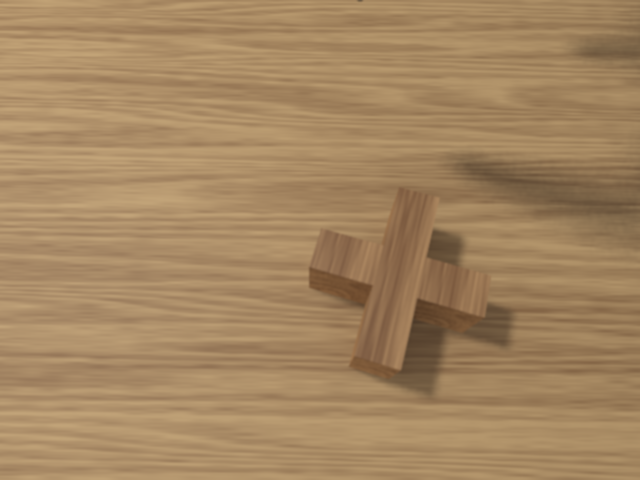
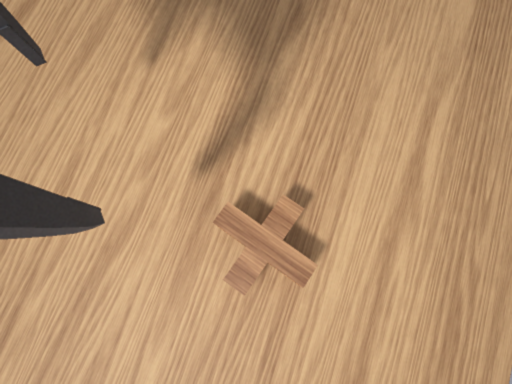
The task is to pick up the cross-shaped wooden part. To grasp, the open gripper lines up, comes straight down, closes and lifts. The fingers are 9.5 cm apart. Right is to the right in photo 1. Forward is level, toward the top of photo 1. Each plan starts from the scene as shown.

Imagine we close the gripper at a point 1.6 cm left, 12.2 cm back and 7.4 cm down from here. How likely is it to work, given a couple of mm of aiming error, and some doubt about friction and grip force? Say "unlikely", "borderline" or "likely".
likely

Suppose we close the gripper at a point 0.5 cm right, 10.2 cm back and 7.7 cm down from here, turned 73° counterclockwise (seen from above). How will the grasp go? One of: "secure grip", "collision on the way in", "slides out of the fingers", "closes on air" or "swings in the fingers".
slides out of the fingers

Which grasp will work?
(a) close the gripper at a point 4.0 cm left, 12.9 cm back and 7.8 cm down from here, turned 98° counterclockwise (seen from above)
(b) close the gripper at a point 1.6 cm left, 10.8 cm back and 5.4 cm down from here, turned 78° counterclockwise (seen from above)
(a)

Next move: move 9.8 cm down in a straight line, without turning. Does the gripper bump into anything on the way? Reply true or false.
true

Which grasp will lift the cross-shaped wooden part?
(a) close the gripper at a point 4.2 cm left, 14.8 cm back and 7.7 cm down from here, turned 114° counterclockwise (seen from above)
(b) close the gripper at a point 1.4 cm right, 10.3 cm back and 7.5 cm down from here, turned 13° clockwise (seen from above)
(a)

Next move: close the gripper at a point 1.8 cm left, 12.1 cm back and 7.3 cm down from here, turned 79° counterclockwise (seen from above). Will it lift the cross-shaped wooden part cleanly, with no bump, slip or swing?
Yes

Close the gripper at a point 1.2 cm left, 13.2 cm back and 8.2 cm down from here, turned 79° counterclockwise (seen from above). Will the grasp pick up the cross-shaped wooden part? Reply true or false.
true

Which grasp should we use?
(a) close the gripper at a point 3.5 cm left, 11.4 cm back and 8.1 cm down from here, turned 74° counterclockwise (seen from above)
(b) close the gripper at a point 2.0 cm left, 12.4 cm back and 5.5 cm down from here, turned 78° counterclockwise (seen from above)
(a)
